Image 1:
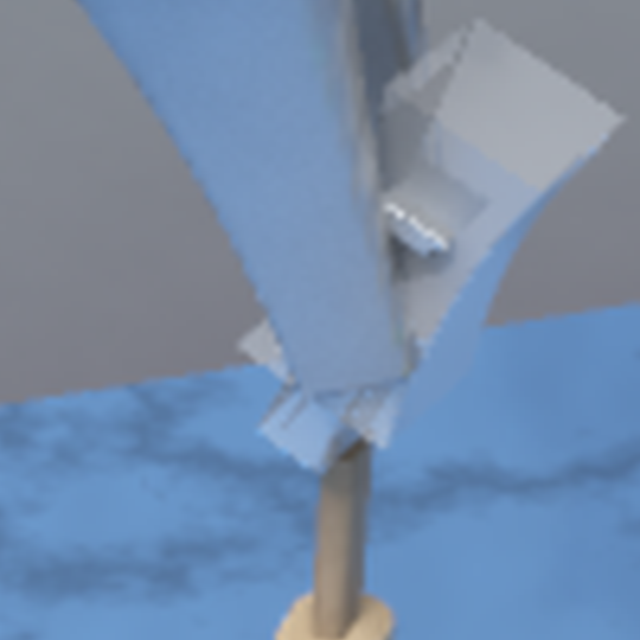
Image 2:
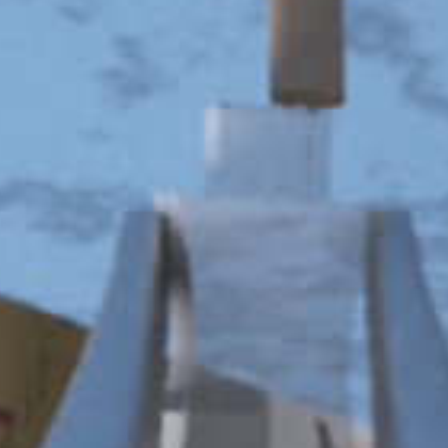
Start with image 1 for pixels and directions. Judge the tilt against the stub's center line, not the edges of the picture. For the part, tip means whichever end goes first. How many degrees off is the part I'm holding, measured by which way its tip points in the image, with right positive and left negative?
-23°

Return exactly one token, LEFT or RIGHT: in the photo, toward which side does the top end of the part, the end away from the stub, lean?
RIGHT

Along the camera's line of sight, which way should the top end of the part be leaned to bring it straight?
Away from the camera

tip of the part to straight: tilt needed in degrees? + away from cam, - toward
-7°

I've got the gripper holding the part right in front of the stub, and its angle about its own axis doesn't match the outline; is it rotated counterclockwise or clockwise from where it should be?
It's rotated 8° clockwise from where it should be.

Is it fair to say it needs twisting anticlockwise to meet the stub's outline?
Yes

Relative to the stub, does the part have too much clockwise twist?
Yes.

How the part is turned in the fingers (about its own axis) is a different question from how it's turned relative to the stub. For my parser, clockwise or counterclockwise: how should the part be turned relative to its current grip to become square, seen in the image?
counterclockwise

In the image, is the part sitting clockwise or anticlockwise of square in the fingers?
clockwise

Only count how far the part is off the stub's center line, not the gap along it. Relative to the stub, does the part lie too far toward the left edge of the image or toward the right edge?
It lies too far toward the left edge.

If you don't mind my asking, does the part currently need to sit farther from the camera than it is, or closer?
farther

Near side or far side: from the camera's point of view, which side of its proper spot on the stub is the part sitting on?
Near side
